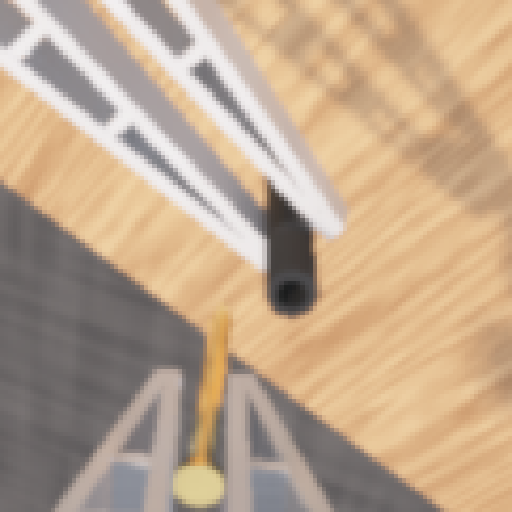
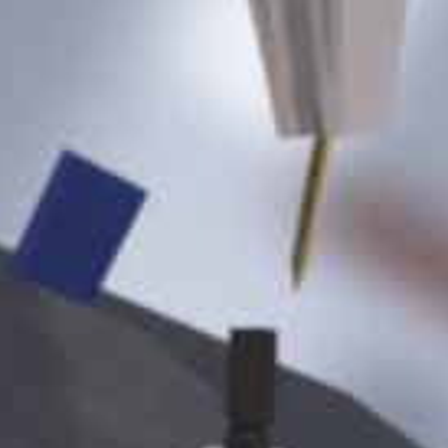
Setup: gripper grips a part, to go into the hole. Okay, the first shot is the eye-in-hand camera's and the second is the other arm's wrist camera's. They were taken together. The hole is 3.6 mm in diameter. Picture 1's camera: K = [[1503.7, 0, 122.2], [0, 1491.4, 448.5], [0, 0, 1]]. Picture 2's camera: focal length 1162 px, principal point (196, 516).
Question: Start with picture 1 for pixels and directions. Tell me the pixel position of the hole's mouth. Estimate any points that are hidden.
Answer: (292, 294)

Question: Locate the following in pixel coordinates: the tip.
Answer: (224, 302)

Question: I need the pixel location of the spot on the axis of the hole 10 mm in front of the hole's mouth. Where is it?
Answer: (293, 335)

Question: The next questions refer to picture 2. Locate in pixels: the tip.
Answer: (295, 293)

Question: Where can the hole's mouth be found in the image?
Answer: (253, 329)

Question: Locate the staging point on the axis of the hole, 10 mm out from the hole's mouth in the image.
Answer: (257, 246)

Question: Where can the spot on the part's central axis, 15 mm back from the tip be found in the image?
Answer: (319, 163)

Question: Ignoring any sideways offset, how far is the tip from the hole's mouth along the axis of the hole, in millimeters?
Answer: 4.9 mm

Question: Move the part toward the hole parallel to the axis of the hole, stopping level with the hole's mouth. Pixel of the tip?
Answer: (292, 335)

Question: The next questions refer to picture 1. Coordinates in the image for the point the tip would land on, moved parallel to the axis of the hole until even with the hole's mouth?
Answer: (224, 282)

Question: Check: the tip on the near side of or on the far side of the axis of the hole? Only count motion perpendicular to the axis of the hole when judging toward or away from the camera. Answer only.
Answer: near side

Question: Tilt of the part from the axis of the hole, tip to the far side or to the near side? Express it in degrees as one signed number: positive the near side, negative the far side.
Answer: +7.3

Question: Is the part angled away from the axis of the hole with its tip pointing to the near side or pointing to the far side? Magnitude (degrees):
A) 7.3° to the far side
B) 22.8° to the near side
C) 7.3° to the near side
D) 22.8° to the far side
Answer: C

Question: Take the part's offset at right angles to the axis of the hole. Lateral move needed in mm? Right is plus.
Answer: 7.6 mm

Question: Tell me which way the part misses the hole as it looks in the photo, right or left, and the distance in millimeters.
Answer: Left, 7.6 millimeters

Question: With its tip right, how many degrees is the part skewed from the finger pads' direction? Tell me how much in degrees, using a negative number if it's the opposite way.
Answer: +3.4

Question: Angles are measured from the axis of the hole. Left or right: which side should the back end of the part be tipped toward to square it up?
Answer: Right

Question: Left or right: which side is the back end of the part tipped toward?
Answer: Left
